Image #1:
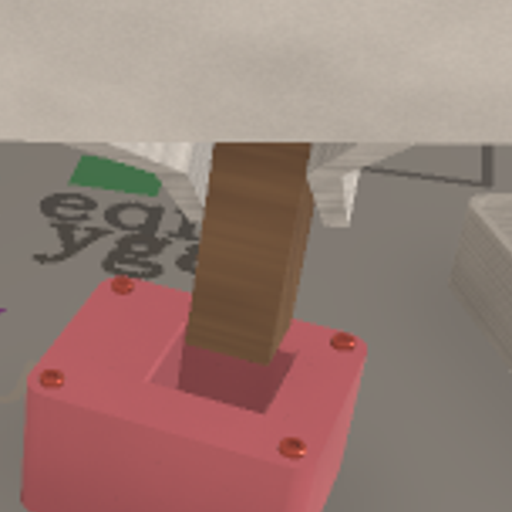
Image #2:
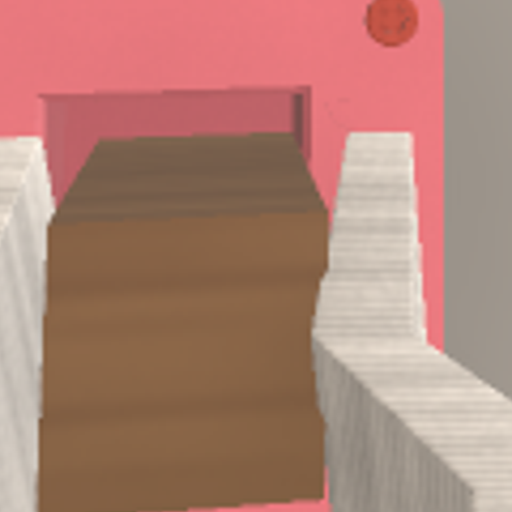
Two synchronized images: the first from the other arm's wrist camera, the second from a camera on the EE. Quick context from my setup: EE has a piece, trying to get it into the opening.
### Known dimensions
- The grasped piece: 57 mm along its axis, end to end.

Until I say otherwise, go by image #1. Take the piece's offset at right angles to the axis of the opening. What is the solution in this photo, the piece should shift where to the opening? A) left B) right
A
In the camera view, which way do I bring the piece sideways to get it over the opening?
To the left
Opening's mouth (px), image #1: (222, 365)
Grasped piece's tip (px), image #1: (238, 334)
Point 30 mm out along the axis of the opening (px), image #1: (241, 243)
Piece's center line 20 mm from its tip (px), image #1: (252, 251)
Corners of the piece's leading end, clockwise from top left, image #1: (211, 303), (291, 324), (268, 366), (185, 343)
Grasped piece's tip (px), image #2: (193, 233)
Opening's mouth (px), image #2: (172, 229)
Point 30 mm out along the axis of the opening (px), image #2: (162, 285)
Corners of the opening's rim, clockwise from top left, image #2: (44, 103), (303, 94), (298, 356), (33, 372)
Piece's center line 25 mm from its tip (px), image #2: (191, 278)
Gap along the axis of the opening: 8.2 mm
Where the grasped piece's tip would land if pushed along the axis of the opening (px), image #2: (194, 220)
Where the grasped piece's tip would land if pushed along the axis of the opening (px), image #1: (233, 365)
